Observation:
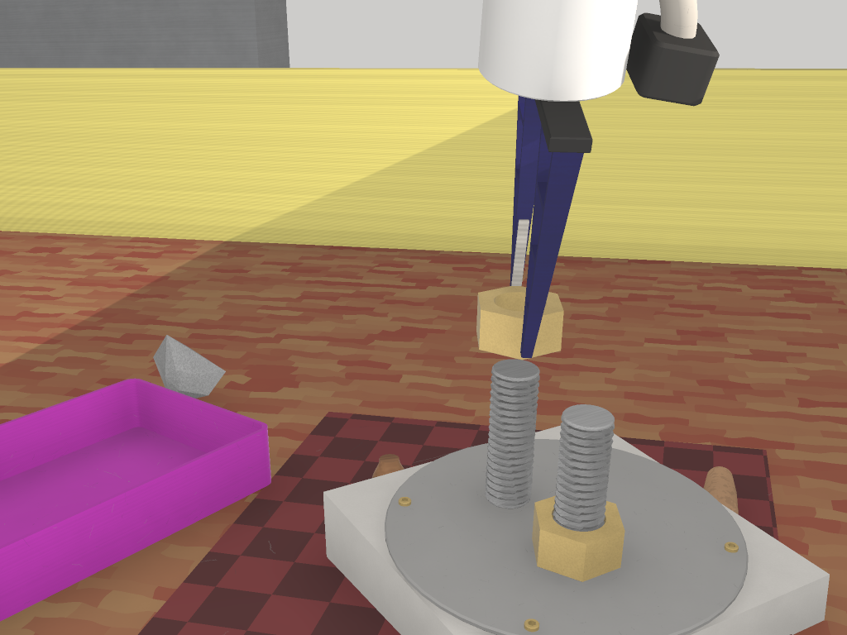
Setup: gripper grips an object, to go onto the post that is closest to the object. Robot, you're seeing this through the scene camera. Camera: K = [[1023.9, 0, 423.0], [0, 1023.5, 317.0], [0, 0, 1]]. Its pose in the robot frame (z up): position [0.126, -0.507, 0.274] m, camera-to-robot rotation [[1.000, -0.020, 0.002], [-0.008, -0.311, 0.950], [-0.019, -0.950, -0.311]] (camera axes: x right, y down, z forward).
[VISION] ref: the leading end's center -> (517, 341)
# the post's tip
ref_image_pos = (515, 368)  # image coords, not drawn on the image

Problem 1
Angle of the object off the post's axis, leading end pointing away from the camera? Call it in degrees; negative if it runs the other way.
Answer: 0
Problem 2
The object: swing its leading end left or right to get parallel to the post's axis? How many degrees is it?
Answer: 0°
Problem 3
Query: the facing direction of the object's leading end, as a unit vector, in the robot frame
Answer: [-0.04, 0.07, -1.00]
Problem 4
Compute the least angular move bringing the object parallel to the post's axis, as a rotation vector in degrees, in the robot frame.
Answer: [0, 0, 0]
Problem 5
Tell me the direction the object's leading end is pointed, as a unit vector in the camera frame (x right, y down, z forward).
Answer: [-0.02, 0.93, 0.38]
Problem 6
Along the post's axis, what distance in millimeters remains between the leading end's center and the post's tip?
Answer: 14.6 mm
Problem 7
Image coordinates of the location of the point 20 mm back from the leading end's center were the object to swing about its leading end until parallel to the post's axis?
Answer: (520, 302)
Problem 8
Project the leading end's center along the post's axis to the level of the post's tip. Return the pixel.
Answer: (515, 368)
